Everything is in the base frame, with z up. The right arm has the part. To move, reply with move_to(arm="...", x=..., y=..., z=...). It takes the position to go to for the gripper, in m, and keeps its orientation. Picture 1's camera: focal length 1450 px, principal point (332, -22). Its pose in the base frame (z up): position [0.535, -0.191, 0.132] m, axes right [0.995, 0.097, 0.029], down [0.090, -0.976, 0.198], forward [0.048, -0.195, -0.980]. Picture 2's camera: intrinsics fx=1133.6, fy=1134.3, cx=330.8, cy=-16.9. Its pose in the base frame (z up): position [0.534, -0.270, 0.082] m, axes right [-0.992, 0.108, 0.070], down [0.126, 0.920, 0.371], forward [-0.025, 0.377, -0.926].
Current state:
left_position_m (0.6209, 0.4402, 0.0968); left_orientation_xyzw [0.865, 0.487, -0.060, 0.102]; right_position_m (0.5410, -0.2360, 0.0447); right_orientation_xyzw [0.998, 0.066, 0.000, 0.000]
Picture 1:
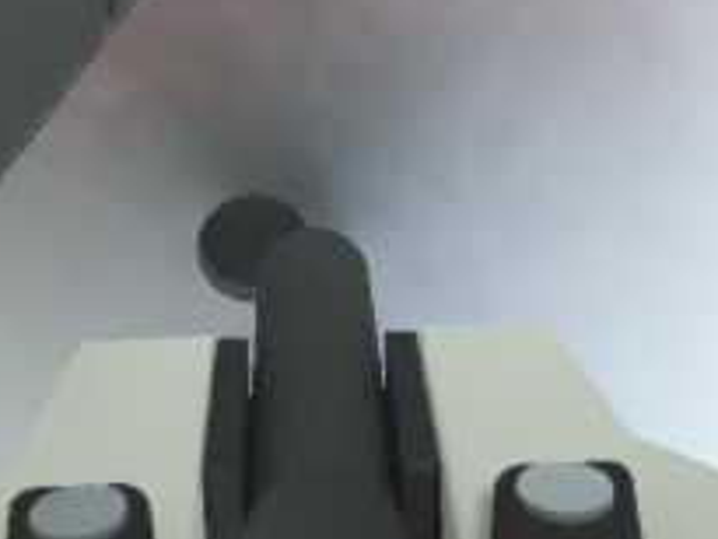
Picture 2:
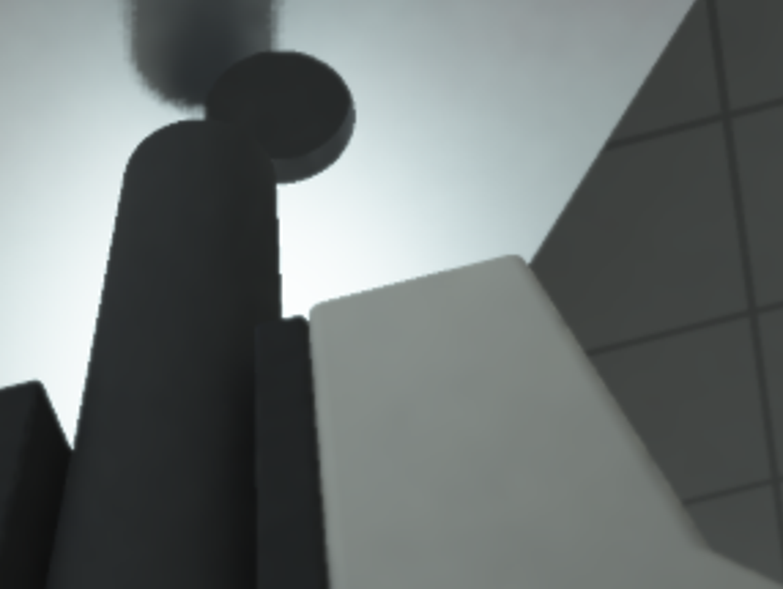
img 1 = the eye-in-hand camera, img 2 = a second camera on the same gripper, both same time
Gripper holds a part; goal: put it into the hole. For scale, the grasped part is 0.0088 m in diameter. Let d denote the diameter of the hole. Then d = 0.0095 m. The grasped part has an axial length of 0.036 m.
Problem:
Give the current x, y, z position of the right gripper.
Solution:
(0.5410, -0.2360, 0.0447)
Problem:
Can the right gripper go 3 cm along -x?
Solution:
move_to(arm="right", x=0.5110, y=-0.2360, z=0.0447)
